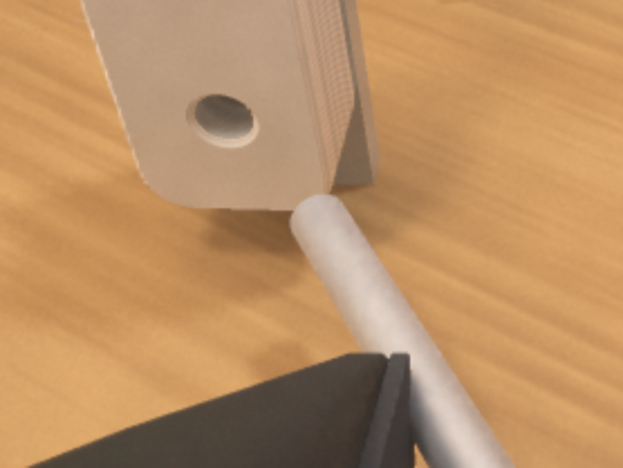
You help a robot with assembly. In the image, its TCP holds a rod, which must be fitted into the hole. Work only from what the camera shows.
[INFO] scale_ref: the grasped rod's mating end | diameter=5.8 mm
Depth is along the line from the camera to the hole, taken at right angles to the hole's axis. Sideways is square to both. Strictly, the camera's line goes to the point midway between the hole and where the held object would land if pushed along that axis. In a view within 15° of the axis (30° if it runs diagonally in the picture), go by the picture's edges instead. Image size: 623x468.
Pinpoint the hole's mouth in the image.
[222, 121]
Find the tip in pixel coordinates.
[316, 216]
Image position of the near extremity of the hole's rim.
[228, 101]
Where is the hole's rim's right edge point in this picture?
[251, 130]
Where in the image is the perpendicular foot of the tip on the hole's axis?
[202, 173]
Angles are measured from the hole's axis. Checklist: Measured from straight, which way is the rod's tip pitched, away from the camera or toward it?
The tip is pitched 20° away from the camera.
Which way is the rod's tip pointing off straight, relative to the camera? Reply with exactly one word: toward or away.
away
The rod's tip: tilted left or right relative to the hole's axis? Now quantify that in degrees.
Left, 26°
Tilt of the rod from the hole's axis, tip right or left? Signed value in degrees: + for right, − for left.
-26
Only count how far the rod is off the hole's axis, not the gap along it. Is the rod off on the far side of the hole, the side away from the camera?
Yes
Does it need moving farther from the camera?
No.
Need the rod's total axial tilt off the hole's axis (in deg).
32°
